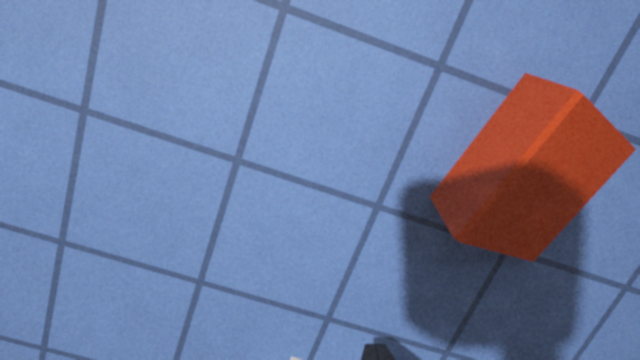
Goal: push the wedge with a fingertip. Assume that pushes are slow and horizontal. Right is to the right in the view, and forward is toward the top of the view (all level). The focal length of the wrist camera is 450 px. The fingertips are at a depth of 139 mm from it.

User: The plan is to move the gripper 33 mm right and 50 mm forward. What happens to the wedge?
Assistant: It slides along with almost no turn.
